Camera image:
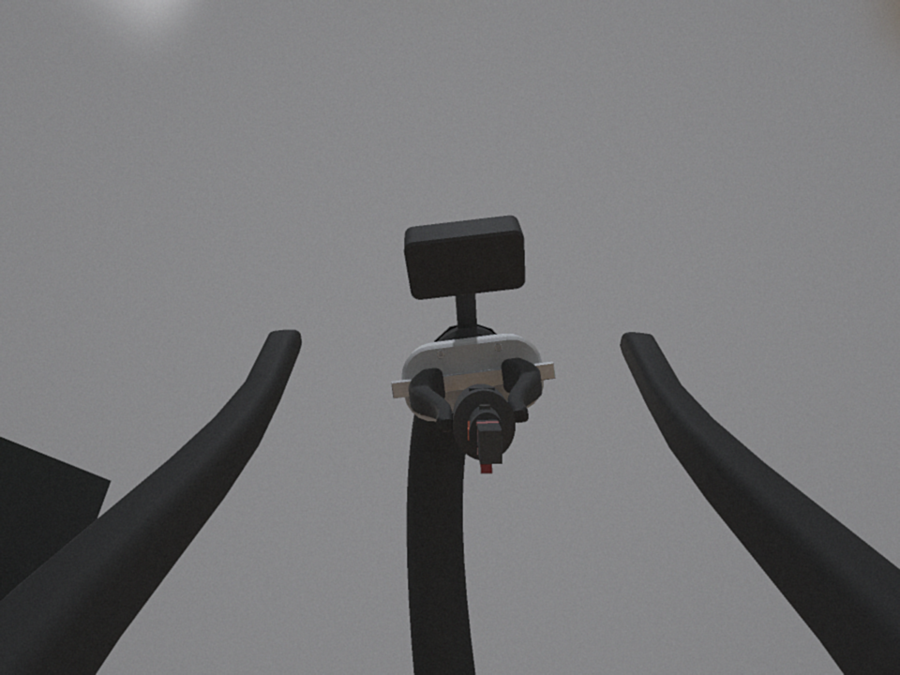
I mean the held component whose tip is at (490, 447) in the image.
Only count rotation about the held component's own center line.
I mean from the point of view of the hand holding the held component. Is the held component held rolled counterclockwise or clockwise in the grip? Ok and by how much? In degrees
5.5 deg counterclockwise
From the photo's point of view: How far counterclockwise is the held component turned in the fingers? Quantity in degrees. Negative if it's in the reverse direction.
-5.5
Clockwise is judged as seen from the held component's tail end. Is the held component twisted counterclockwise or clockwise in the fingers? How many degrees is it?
5.5 deg counterclockwise
